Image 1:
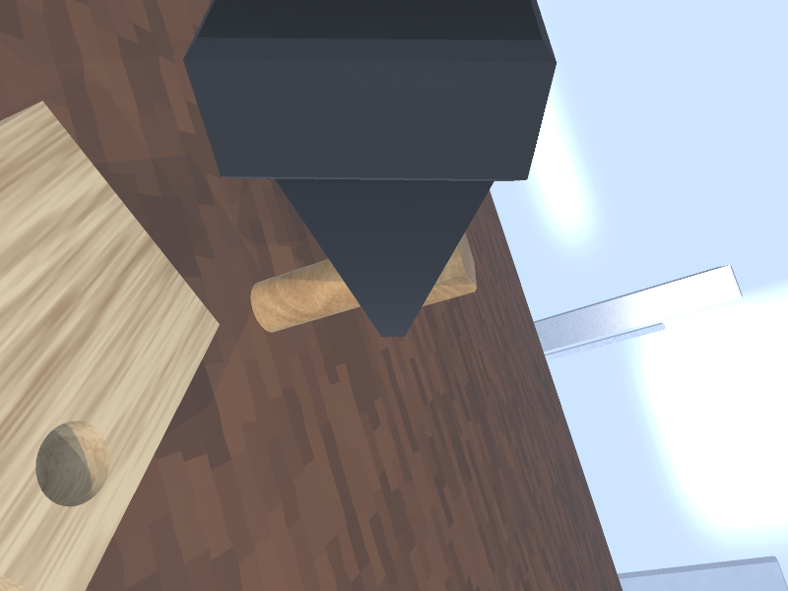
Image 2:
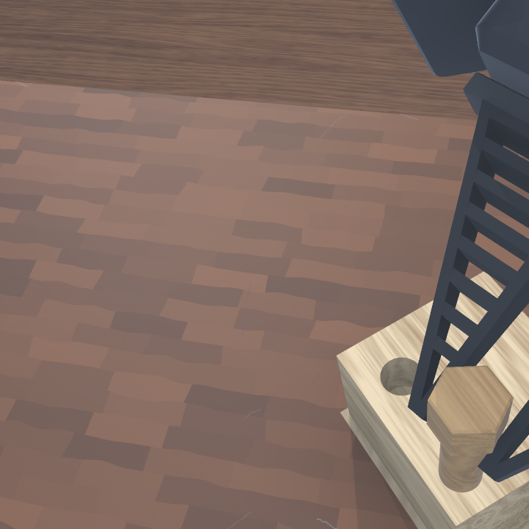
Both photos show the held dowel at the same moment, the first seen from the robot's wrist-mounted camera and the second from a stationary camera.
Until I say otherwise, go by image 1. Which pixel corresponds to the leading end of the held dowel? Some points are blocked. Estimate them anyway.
(266, 306)
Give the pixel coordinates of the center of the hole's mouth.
(75, 462)
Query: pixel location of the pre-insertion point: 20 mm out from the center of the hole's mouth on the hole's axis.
(179, 443)
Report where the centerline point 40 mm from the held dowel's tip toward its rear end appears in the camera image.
(450, 249)
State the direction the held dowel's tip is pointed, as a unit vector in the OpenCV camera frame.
[-0.92, 0.27, 0.29]
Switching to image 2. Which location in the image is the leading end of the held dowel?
(460, 471)
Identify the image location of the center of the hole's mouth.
(401, 376)
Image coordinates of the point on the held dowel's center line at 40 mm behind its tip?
(469, 403)
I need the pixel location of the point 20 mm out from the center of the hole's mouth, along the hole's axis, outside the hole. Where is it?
(398, 342)
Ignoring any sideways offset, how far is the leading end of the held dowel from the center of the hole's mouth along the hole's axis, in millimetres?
17.9 mm
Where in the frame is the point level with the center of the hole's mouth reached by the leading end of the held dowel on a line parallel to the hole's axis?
(459, 496)
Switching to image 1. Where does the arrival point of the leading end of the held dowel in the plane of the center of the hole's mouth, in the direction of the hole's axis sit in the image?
(196, 325)
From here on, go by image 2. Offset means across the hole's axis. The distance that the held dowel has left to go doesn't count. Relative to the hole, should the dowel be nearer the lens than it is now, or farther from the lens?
Farther
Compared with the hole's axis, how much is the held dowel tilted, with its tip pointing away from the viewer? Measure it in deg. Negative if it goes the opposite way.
1
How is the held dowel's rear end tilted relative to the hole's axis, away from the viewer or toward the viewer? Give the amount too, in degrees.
toward, 1 degree
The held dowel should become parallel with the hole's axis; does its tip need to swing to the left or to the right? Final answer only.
right
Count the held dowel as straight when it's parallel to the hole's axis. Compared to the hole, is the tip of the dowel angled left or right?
Left.
